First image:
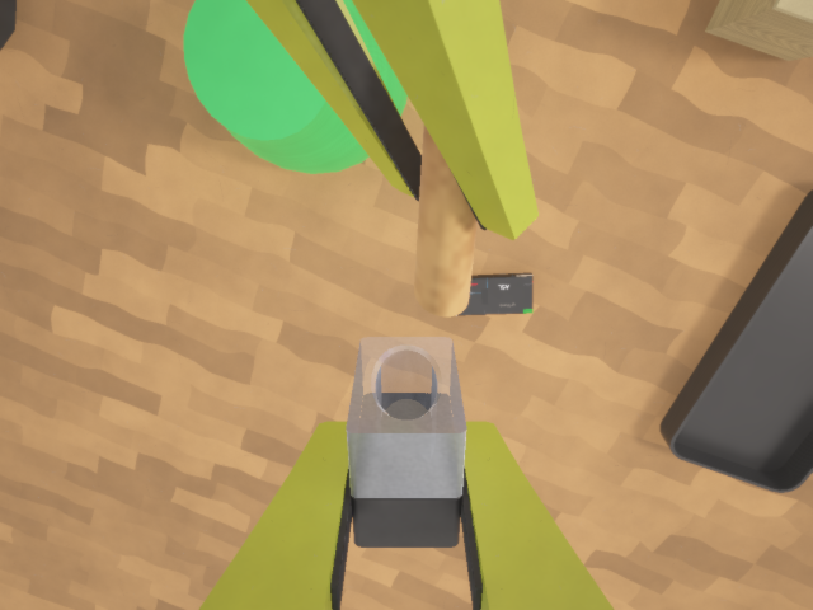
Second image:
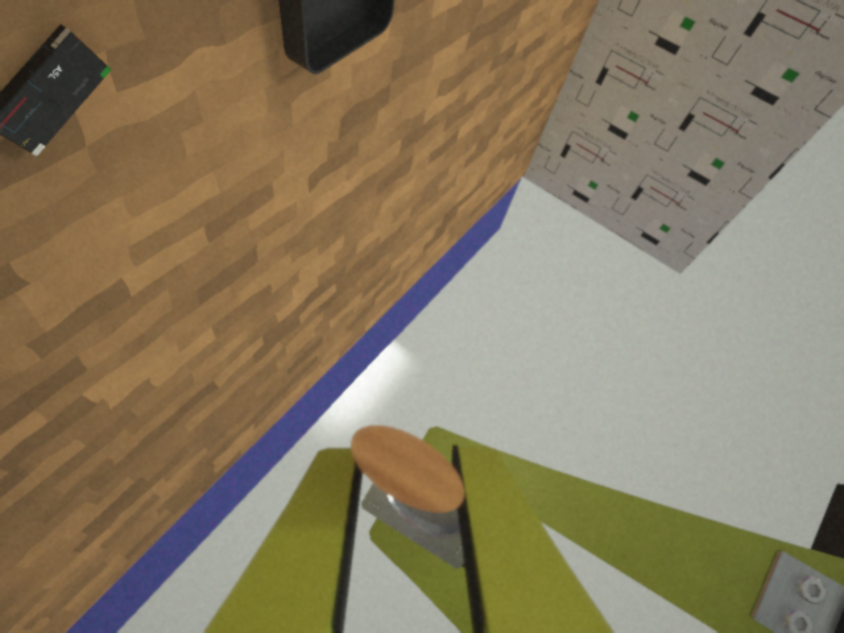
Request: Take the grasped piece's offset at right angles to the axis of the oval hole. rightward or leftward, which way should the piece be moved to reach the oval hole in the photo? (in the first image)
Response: leftward
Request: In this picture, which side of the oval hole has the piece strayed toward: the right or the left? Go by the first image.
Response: It has strayed toward the right.
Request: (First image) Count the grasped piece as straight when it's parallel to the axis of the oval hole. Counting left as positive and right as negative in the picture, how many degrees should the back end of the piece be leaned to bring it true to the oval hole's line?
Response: 3°
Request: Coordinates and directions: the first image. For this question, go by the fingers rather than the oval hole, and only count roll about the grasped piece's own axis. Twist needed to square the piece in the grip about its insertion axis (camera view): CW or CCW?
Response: CCW
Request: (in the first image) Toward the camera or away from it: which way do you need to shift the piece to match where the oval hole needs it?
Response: Toward
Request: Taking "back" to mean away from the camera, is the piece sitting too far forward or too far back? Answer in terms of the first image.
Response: too far back
